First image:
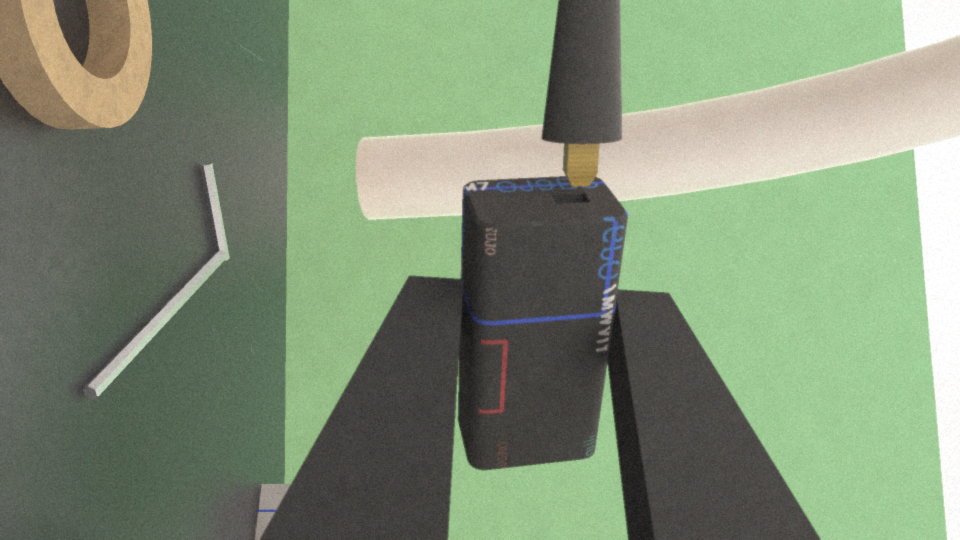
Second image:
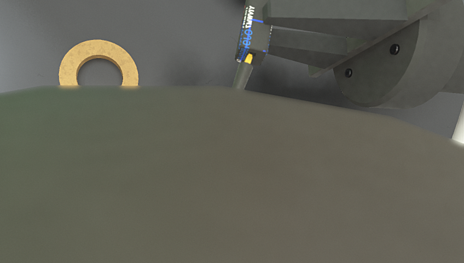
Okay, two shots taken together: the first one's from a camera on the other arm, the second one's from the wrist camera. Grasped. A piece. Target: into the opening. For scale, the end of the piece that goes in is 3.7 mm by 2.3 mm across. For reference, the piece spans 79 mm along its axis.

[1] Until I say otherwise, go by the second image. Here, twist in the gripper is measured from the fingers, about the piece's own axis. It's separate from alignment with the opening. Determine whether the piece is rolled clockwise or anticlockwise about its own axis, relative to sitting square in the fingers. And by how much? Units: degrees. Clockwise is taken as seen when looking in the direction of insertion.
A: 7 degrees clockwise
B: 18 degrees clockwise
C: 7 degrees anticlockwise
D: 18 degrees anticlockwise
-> A
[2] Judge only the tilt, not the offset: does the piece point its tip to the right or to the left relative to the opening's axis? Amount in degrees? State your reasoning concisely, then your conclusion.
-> Tip at [249, 55]
10 mm back along its center line: [242, 75]
If it were straight, that would be at [246, 76]
The difference has a component of 3.6 px to the left
At about 2.35 px/mm, that's 3.6 / 2.35 = 1.5 mm
Its back end leans asin(1.5 / 10) = 9° that way, so its tip points to the right
So: Right, 9 degrees
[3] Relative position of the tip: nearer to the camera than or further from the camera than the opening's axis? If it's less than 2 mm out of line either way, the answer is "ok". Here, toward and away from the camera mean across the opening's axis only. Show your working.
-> The second image: tip at [249, 55], opening at [252, 54]
The first image: tip at [579, 184], opening at [569, 197]
Let g be the gap along the axis, d the offset away from the second image's camera, and s the offset to the right in the second image
s ≈ -0.9 mm
In the second image it looks 0.4 mm out along the axis: 0.92 g + 0.39 d = 0.4
In the first image it looks 1.0 mm across the axis (right is positive): -0.91 d + 0.42 s = 1.0
Solving: g = 1.1 mm, d = -1.5 mm
So: ok
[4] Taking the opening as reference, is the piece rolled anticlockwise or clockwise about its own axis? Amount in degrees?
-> Clockwise, 3 degrees
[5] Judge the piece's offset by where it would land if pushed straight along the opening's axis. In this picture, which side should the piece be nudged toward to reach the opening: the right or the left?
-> It should be nudged toward the right.
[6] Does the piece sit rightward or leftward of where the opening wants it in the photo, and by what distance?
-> Leftward, 0.9 mm
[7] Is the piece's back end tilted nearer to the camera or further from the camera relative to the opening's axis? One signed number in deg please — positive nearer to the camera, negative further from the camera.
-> 1
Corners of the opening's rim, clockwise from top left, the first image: [550, 193], [582, 192], [589, 201], [556, 203]
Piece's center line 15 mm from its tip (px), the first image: [586, 54]
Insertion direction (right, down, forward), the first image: [-0.03, 0.86, 0.51]
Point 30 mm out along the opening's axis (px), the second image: [240, 120]
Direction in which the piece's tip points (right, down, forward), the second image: [0.33, -0.92, 0.20]
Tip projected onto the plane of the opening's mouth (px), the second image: [250, 52]
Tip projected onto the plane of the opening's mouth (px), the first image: [578, 193]
